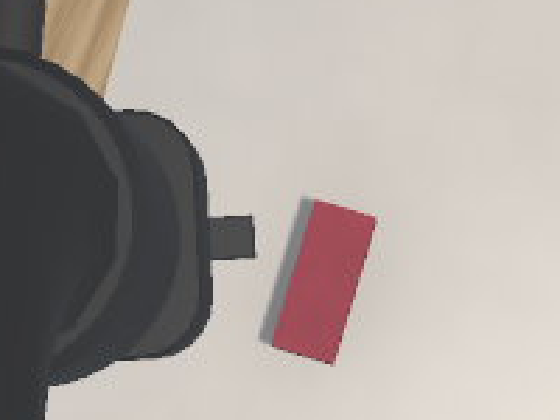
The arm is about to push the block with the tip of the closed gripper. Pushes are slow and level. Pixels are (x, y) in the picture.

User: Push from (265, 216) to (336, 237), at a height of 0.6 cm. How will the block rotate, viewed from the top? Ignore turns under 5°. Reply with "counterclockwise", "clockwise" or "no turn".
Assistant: clockwise
